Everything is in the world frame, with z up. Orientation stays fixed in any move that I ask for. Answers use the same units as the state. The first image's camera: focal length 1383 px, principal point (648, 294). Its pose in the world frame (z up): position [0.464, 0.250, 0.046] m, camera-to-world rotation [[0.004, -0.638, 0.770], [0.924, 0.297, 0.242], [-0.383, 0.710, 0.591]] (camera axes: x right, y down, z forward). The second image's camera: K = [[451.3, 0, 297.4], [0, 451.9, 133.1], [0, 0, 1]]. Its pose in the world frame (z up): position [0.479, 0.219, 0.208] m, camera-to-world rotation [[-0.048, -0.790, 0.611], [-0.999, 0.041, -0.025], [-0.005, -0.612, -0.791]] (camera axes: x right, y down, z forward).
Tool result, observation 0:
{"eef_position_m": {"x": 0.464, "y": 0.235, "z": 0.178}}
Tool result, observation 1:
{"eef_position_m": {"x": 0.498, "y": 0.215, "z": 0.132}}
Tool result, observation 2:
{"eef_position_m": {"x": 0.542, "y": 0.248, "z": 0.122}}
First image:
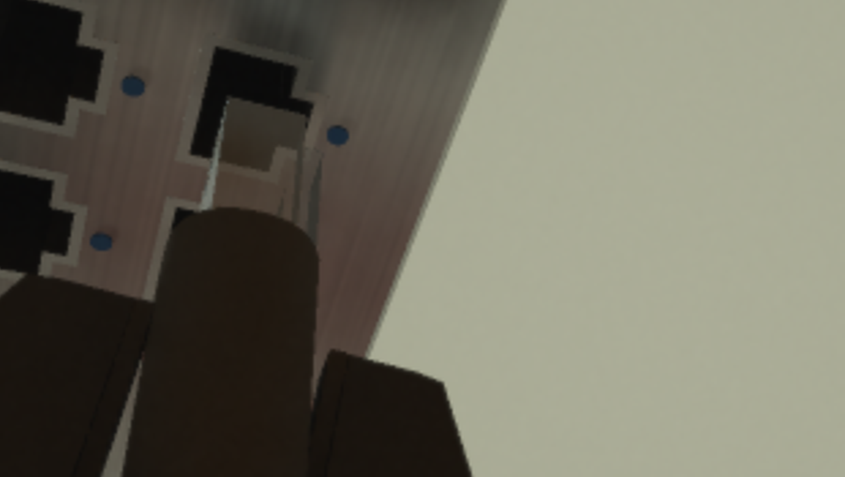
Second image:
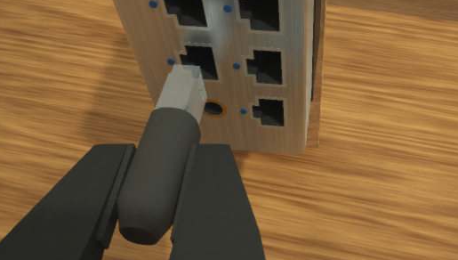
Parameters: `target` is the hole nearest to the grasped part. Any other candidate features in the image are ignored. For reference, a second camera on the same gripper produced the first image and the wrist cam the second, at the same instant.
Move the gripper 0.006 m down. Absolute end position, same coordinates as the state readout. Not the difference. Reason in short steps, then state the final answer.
Now at {"x": 0.542, "y": 0.248, "z": 0.122}
Move by {"x": 0.000, "y": 0.000, "z": -0.006}
x: 0.542 + 0.000 = 0.542
y: 0.248 + 0.000 = 0.248
z: 0.122 - 0.006 = 0.116
Final answer: {"x": 0.542, "y": 0.248, "z": 0.116}
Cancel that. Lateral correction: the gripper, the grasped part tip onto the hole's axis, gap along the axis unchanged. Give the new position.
{"x": 0.542, "y": 0.247, "z": 0.122}
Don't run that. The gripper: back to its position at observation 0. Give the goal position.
{"x": 0.464, "y": 0.235, "z": 0.178}
